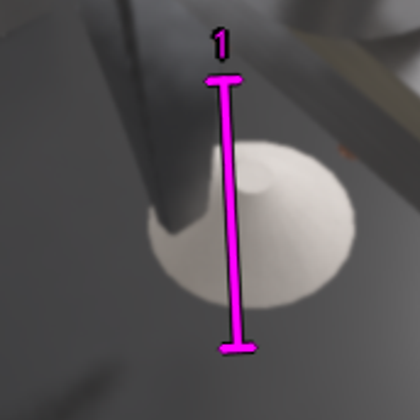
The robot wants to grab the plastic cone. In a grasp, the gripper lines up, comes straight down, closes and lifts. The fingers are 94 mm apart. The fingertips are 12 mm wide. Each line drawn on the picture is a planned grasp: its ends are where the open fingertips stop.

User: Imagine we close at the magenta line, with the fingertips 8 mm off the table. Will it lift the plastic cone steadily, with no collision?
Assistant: No.
